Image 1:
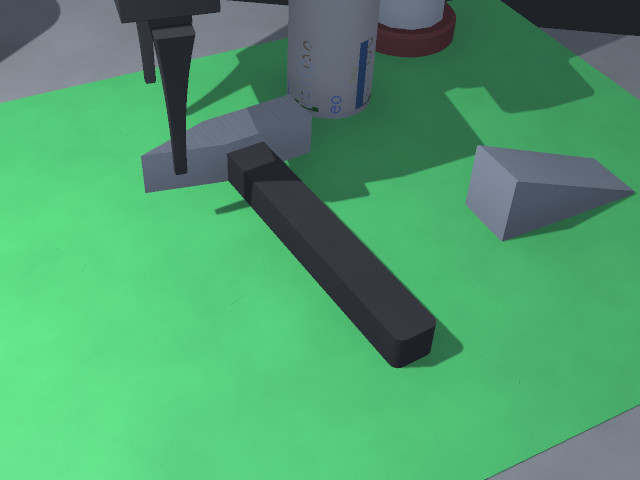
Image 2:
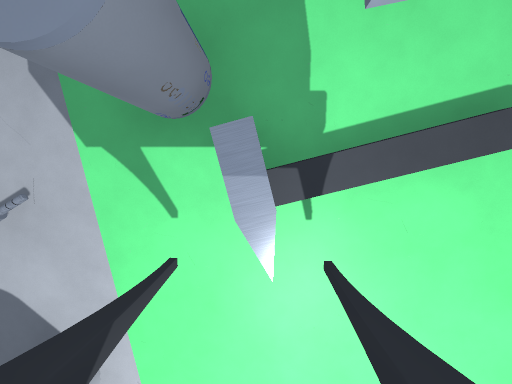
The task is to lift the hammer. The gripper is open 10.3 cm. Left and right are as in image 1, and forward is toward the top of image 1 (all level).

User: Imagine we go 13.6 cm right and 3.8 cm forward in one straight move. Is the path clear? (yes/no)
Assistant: no
